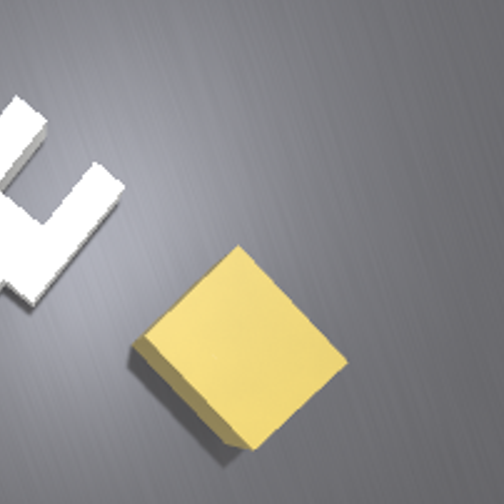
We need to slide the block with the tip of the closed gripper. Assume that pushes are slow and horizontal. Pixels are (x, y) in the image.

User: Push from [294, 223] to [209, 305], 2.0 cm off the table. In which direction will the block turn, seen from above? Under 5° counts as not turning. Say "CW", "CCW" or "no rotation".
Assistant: CCW
